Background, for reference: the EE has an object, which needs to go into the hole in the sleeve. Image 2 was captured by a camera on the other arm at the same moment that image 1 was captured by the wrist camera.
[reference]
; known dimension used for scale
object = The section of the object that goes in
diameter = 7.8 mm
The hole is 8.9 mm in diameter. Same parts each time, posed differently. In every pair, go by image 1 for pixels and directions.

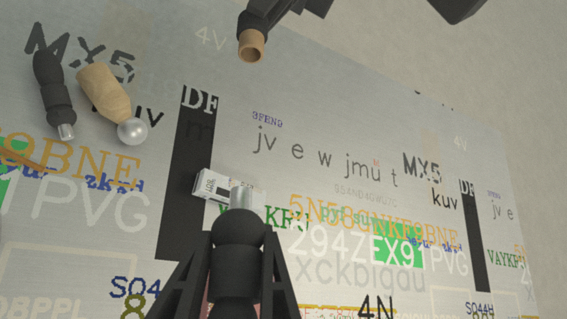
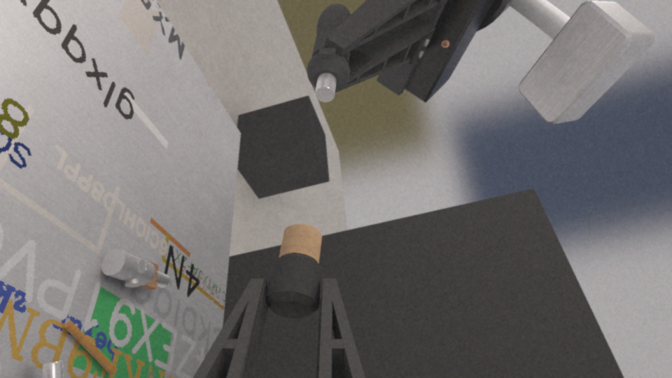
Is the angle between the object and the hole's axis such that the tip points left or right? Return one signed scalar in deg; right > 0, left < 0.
0.0

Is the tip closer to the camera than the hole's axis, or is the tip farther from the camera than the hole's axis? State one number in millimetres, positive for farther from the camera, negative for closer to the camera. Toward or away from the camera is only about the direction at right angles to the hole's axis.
0
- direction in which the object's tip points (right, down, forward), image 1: [0.00, -0.86, 0.51]

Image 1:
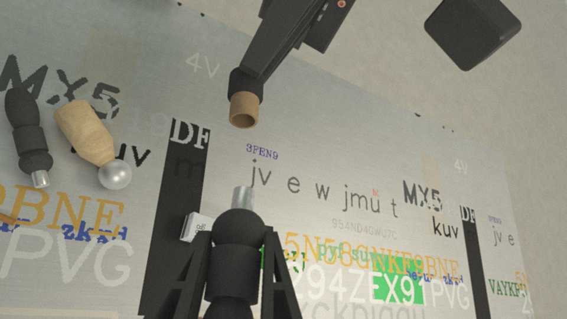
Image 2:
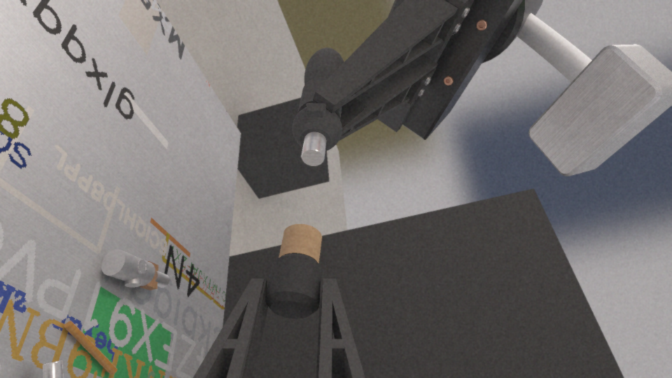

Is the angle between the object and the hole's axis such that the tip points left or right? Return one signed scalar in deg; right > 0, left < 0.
+2.9

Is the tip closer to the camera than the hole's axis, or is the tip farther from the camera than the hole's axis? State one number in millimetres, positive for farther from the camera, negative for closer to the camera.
+1
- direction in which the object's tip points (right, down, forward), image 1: [0.05, -0.85, 0.52]

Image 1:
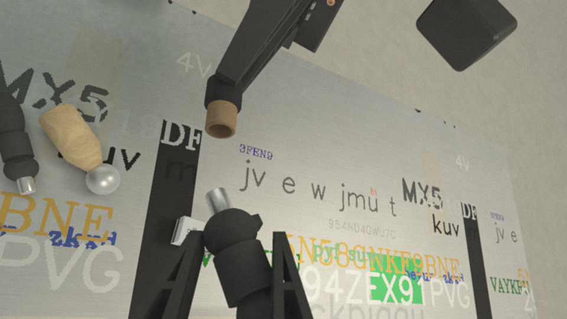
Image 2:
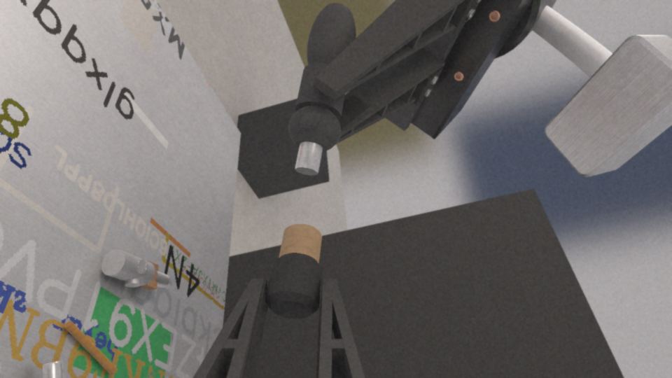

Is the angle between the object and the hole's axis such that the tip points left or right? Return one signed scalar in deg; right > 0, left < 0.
-23.4

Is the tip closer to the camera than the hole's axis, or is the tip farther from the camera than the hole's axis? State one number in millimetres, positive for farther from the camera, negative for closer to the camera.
+2
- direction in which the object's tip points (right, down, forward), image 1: [-0.40, -0.81, 0.44]
